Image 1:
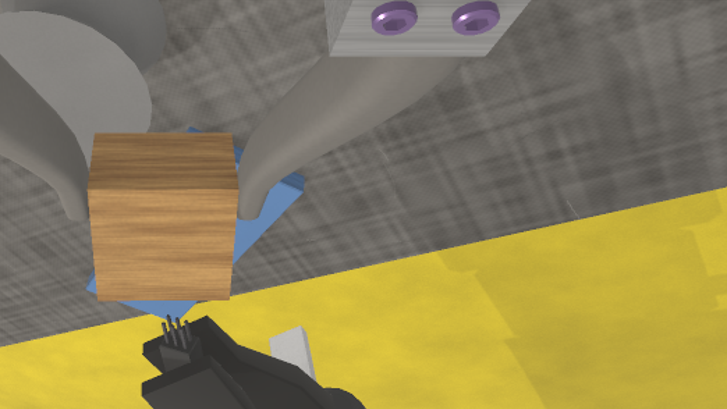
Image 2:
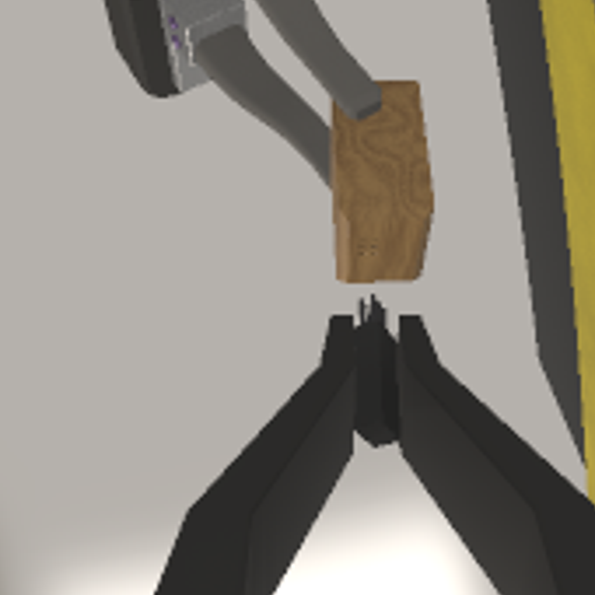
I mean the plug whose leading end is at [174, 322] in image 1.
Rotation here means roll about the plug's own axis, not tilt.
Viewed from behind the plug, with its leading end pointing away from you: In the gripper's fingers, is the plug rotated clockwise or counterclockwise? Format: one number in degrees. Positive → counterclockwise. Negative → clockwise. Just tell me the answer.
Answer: +28

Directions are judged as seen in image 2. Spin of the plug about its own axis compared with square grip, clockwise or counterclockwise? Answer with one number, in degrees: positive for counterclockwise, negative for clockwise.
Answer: +28
